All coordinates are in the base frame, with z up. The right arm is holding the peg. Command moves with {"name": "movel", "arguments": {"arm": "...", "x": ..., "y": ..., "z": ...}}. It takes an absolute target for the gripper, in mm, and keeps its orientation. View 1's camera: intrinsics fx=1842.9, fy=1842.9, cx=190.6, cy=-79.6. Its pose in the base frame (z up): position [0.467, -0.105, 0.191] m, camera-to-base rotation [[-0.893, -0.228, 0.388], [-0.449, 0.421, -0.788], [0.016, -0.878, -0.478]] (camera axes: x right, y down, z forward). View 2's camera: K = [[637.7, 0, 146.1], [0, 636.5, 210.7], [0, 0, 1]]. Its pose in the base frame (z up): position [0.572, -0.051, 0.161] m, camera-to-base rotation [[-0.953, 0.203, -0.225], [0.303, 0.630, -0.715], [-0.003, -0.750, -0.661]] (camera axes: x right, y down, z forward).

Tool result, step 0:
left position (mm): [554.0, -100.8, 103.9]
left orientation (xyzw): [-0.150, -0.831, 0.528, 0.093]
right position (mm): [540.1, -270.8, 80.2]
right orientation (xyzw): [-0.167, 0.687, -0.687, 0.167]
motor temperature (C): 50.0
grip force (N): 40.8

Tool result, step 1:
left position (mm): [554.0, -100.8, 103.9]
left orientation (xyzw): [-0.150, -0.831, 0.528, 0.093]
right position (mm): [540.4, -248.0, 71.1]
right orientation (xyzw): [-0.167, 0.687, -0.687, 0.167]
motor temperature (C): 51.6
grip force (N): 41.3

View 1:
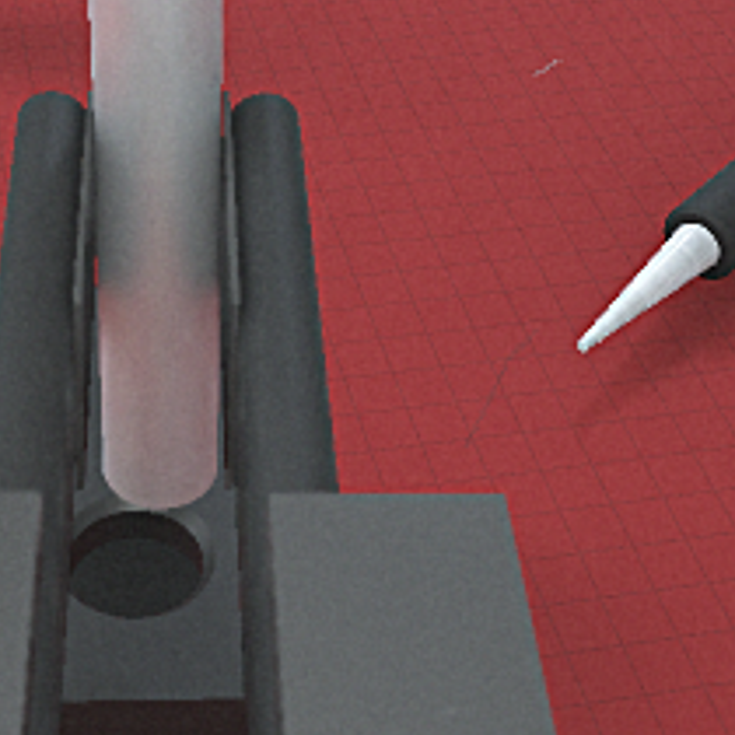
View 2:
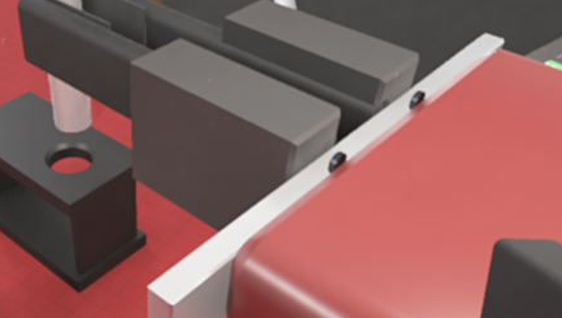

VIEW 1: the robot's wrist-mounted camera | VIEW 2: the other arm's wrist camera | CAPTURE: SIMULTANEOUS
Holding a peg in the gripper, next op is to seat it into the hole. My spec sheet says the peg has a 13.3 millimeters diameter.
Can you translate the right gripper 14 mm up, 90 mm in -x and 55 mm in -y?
{"name": "movel", "arguments": {"arm": "right", "x": 450.4, "y": -303.0, "z": 85.1}}

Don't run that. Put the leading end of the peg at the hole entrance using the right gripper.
{"name": "movel", "arguments": {"arm": "right", "x": 543.0, "y": -246.8, "z": 58.3}}

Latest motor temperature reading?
51.6 C

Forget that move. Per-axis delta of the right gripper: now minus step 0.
[0.3, 22.8, -9.1]
